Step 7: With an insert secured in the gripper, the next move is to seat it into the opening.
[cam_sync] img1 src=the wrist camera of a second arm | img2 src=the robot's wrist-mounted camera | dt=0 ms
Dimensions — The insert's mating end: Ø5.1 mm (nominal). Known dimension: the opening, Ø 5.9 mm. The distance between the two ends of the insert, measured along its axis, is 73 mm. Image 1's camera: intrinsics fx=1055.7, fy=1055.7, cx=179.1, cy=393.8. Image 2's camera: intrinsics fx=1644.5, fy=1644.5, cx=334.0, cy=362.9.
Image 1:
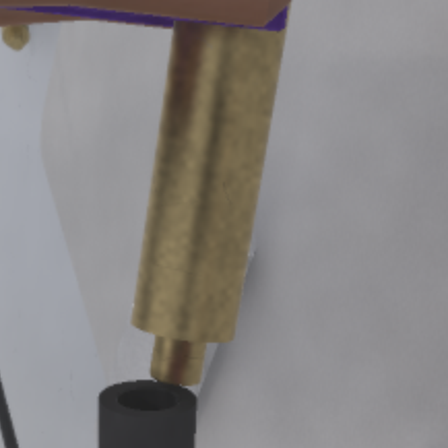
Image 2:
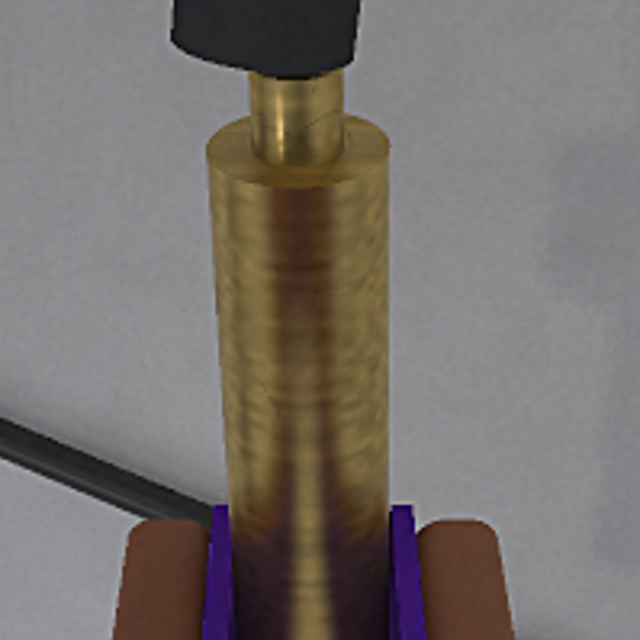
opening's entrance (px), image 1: (147,398)
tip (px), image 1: (174,378)
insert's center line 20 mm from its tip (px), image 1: (207,172)
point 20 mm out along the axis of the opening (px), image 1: (153,191)
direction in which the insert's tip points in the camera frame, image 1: [-0.15, 0.96, 0.25]
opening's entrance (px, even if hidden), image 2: (262,46)
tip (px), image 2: (295,62)
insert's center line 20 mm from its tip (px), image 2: (304,374)
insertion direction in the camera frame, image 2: [0.12, -0.89, -0.44]
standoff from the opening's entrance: 1.4 mm
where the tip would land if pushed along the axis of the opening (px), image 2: (298,37)
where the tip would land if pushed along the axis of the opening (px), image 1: (174,391)
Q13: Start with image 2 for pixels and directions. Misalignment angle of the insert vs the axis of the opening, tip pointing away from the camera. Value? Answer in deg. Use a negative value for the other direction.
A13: -7
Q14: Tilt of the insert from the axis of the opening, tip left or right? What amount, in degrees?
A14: left, 8°
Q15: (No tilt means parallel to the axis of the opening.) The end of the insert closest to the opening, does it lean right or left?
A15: It leans left.
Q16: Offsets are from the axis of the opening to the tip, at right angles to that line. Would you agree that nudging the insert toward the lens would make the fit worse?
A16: No
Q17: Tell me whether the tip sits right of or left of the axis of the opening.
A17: right
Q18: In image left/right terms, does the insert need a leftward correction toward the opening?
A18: Yes
